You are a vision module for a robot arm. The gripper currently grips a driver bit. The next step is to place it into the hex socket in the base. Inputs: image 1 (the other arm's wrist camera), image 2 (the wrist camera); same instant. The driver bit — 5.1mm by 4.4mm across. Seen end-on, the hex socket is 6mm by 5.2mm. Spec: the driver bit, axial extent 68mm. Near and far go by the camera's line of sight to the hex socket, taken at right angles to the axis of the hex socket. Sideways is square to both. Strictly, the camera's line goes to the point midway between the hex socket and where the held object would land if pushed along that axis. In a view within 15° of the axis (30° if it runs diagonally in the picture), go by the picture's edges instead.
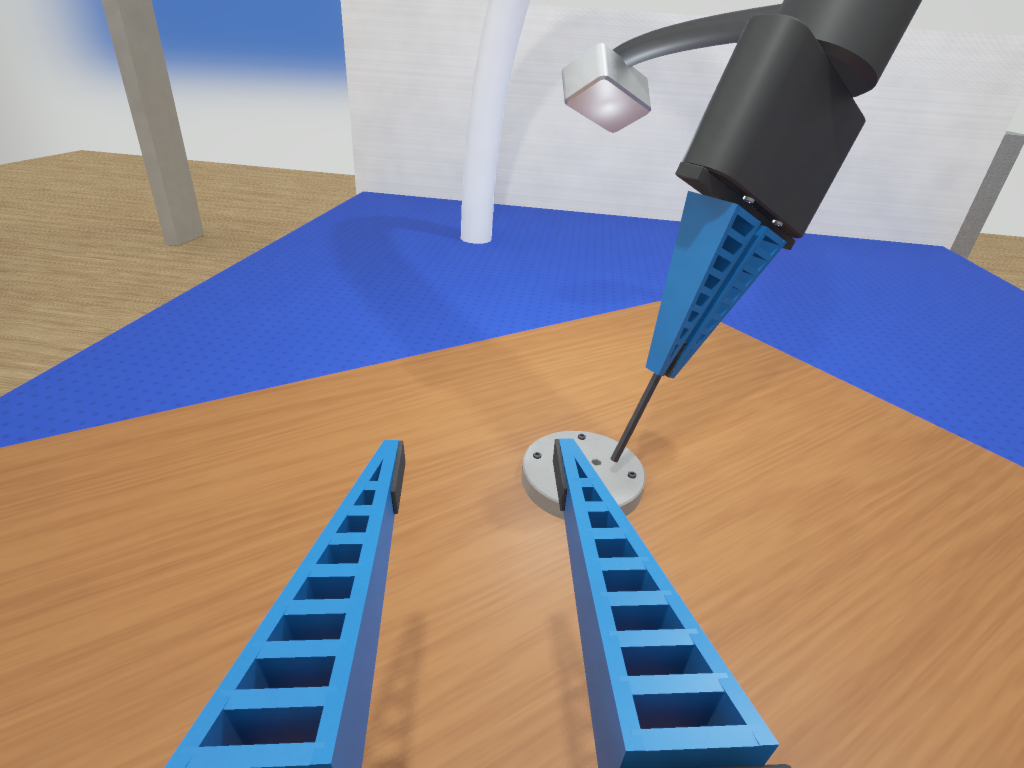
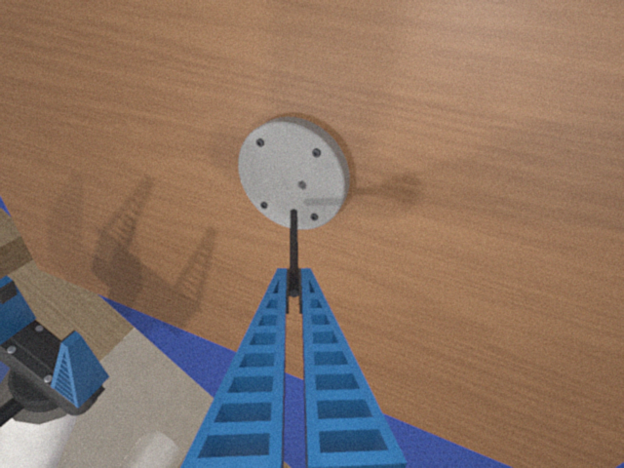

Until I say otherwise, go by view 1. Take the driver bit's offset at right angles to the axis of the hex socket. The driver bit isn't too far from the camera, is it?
No, it isn't.
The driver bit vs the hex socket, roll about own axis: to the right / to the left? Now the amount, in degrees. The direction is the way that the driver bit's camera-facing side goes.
Unclear from this view: somewhere between 6 degrees left and 28 degrees right. A closer look or another angle would help.
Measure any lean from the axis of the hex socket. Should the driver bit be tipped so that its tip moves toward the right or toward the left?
Its tip should move toward the right.
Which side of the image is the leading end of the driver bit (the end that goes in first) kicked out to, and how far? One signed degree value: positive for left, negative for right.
15°
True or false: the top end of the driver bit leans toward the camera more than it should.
False
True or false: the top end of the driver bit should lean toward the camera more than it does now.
True
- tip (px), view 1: [613, 460]
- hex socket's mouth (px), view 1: [596, 461]
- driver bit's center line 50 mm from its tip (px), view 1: [654, 380]
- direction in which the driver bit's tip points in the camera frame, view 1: [-0.39, 0.88, 0.26]
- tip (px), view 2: [293, 211]
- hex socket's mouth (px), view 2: [302, 185]
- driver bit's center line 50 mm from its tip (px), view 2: [293, 267]
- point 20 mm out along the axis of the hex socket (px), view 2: [288, 201]
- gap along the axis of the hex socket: 0.0103 m
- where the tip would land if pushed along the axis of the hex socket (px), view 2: [300, 203]
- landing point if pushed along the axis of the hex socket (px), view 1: [611, 474]
